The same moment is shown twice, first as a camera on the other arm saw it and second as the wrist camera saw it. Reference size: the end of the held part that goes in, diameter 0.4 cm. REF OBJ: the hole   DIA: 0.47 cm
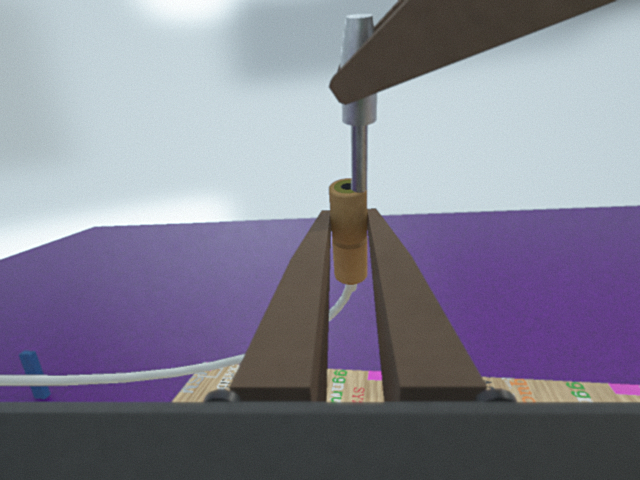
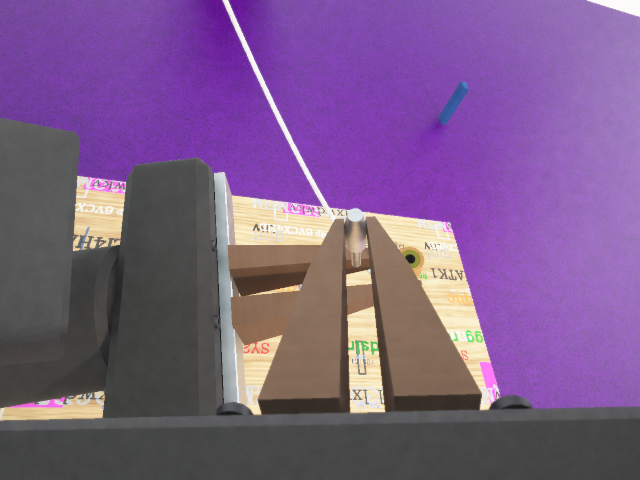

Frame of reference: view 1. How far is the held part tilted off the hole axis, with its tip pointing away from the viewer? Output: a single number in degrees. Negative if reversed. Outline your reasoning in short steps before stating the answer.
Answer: If it were straight, the held part would be seen about 61° from end-on
It's seen about 60° from end-on
Its rear end leans 61 - 60 = 1° toward the viewer, so its tip points away from the viewer
Answer: +1

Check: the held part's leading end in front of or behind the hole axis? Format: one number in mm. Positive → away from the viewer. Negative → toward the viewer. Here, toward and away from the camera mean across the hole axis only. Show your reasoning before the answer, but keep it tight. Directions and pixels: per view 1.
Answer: View 1: tip at [359, 190], hole at [347, 186]
View 2: tip at [356, 263], hole at [410, 258]
Let g be the gap along the axis, d the offset away from view 1's camera, and s the offset to the right in view 1
s ≈ 3.3 mm
In view 1 it looks -1.1 mm out along the axis: 0.88 g + 0.48 d - 0.01 s = -1.1
In view 2 it looks -20.0 mm across the axis (right is positive): 0.86 d + 0.5 s = -20.0
Solving: g = 12.5 mm, d = -25.2 mm
Answer: -25.2

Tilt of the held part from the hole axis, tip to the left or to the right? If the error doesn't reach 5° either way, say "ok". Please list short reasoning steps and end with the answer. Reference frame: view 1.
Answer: Tip at [359, 190]
30 mm back along its center line: [359, 61]
If it were straight, that would be at [357, 61]
The difference has a component of 1.5 px to the right
At about 4.95 px/mm, that's 1.5 / 4.95 = 0.3 mm
Its rear end leans asin(0.3 / 30) = 1° that way, so its tip points to the left
Answer: ok

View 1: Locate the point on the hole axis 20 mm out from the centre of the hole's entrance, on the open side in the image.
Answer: [345, 126]

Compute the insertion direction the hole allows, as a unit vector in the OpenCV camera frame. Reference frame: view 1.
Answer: [0.07, 0.80, 0.59]

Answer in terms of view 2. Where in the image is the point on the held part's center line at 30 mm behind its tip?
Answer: [355, 227]

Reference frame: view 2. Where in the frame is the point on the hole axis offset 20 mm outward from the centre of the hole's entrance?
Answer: [416, 237]

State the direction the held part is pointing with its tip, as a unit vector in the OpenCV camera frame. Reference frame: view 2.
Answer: [0.09, 0.47, 0.88]

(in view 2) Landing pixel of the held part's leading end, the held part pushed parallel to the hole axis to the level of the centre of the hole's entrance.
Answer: [356, 275]

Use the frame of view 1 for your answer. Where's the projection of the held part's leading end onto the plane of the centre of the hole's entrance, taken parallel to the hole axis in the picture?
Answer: [360, 230]
